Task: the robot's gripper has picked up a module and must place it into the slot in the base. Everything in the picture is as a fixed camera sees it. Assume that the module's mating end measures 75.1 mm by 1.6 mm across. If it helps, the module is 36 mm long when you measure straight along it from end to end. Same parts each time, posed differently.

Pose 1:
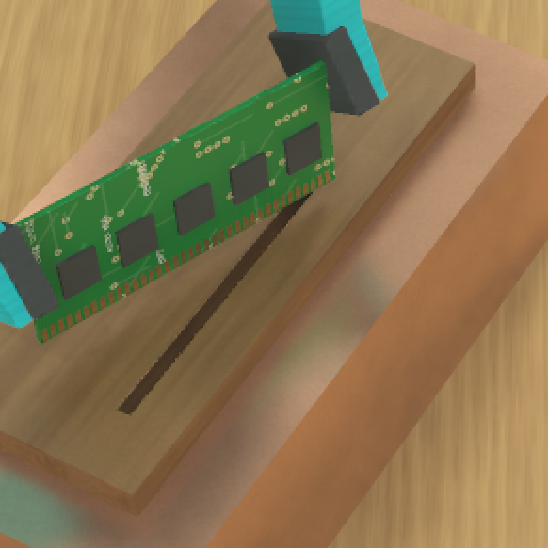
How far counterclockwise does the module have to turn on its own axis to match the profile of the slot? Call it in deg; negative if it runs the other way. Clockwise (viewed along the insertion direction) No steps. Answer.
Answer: 22
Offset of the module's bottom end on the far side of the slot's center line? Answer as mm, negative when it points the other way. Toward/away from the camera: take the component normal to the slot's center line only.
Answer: 5.3
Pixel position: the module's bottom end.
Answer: (191, 256)
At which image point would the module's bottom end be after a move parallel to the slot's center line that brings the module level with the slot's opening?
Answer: (194, 271)

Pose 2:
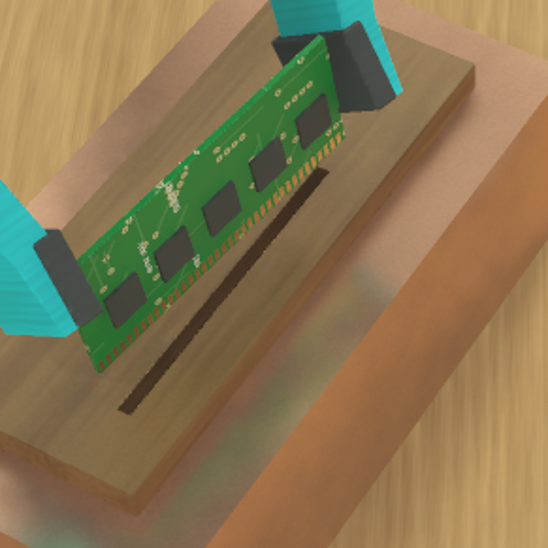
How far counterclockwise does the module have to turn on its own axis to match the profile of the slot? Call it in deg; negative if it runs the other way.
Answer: 11
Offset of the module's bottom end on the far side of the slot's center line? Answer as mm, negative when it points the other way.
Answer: 0.1
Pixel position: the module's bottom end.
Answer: (224, 250)
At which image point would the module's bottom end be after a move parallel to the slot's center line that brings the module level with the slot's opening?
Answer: (229, 284)

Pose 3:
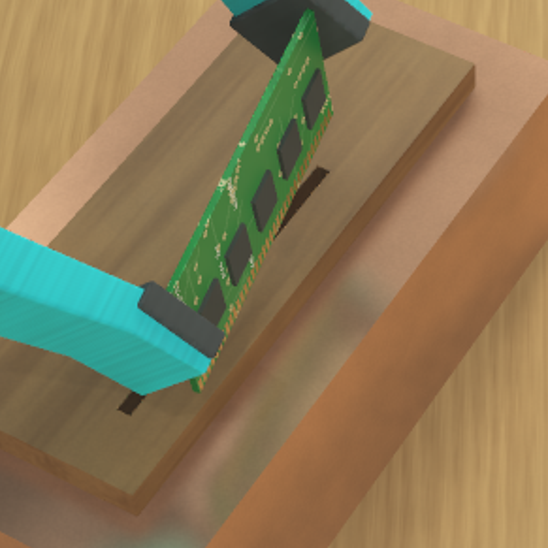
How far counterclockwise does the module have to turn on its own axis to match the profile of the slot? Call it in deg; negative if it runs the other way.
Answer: -11
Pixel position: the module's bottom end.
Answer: (266, 247)
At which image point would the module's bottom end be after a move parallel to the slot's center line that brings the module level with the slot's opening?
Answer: (271, 282)
